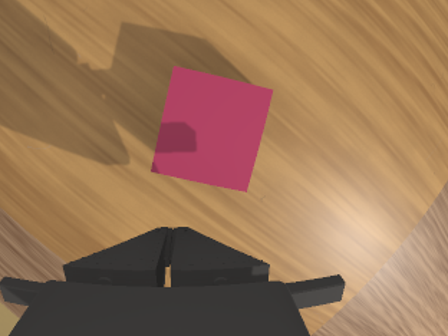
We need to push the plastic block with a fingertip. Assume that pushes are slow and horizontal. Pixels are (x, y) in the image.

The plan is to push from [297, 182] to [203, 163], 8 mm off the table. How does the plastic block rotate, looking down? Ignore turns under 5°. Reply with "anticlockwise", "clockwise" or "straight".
clockwise
